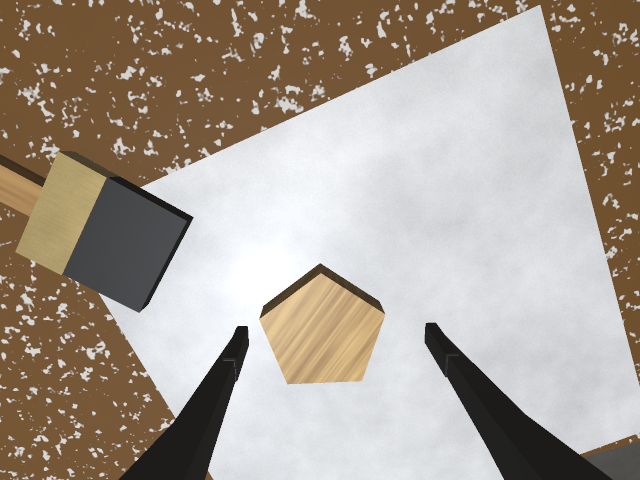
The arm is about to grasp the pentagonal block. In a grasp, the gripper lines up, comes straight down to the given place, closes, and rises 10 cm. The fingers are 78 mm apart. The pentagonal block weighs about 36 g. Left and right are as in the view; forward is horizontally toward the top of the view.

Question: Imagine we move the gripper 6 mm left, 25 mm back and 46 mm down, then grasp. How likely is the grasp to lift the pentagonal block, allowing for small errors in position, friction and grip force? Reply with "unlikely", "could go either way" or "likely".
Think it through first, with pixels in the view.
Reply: Open fingertips: [254, 337] and [388, 335]
Their height above the table: 11 mm
Way in: clear.
The fingers overlap it by 8 mm from their tips.
Width at the pads: 61 mm
Once gripped, the pads press on it about 20° from head-on.
Weight: about 36 g
Center of mass: [322, 328], 4 mm horizontally from the middle of where it's gripped
The pads can hold that.
Answer: likely
